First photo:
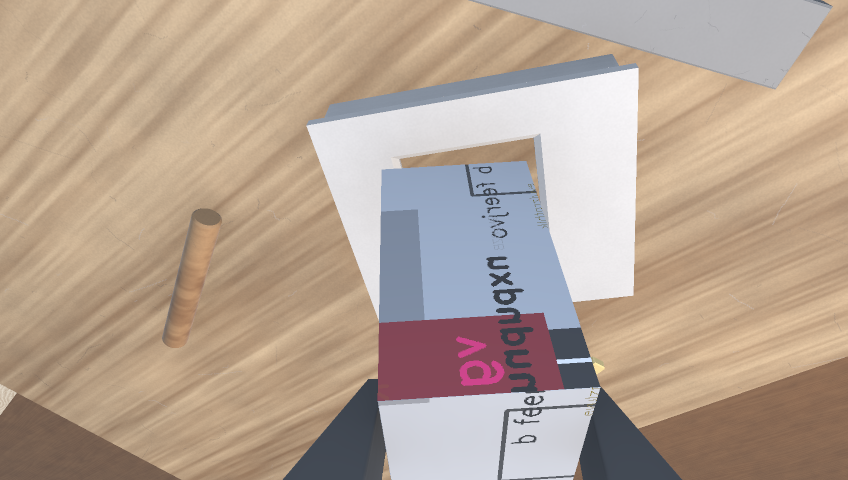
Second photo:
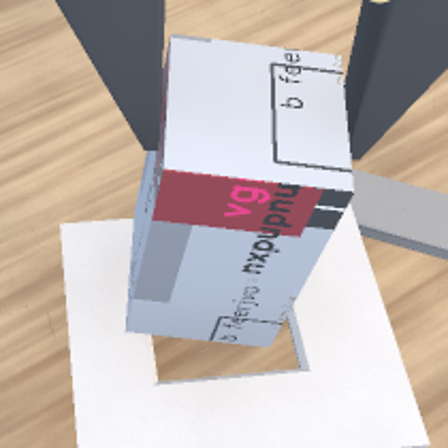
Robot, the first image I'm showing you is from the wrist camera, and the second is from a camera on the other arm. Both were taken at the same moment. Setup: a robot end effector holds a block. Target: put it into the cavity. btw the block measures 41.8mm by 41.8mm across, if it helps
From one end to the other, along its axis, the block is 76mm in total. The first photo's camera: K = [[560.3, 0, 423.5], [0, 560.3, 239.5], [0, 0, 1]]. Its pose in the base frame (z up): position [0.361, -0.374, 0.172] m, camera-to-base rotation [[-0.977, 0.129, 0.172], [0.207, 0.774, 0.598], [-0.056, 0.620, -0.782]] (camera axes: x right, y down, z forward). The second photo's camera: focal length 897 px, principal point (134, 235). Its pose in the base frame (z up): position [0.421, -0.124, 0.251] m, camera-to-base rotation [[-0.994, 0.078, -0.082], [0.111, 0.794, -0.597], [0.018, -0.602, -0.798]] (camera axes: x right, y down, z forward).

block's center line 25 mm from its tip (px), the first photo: (462, 277)
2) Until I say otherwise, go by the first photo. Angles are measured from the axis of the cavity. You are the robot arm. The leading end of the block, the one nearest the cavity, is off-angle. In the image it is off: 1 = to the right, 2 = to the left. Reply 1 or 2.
2
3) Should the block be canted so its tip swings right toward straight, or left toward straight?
Right
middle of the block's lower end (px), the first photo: (454, 220)
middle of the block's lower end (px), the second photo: (199, 277)
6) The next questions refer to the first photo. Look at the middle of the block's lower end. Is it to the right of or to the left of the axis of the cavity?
left
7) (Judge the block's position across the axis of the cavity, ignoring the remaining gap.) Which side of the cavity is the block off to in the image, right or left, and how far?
Left, 6.8 mm
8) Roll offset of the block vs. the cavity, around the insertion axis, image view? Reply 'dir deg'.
cw 10
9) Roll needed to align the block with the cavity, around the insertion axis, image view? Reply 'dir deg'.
ccw 10
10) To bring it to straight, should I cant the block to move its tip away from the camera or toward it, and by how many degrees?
Tip away from the camera, 4°
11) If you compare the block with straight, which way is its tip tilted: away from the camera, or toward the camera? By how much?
Toward the camera, 4 degrees
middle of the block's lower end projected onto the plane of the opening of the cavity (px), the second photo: (196, 300)
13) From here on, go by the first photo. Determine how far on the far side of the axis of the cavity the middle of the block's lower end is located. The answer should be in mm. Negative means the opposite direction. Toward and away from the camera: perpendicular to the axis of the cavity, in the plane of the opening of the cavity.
-3.5
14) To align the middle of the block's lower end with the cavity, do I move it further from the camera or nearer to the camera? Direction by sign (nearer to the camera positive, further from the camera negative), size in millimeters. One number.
-3.5
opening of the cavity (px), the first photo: (475, 206)
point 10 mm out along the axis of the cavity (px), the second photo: (221, 293)
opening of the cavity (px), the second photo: (218, 310)
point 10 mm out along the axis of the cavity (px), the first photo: (475, 224)
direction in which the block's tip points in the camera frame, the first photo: [-0.05, -0.66, 0.75]
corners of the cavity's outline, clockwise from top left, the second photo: (141, 260), (272, 249), (302, 365), (158, 378)
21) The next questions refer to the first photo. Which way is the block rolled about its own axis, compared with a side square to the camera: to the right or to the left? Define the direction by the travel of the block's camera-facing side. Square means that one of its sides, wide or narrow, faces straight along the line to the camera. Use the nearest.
right
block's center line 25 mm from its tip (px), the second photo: (215, 231)
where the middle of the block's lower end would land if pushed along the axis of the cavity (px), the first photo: (454, 198)
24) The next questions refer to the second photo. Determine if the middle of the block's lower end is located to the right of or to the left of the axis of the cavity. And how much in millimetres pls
7.2 mm left
